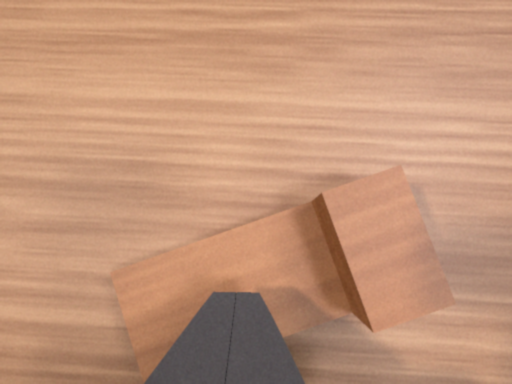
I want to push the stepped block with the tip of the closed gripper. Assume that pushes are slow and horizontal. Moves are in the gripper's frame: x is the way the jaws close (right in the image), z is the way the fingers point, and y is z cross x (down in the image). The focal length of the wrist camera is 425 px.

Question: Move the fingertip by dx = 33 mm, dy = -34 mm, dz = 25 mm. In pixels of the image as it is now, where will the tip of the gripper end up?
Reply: (341, 167)

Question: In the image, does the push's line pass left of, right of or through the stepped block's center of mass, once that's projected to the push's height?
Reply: Left of it

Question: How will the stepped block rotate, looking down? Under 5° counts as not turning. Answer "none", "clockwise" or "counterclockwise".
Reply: clockwise

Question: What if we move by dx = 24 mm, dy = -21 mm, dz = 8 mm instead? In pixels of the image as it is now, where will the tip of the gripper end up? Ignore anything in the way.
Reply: (316, 234)
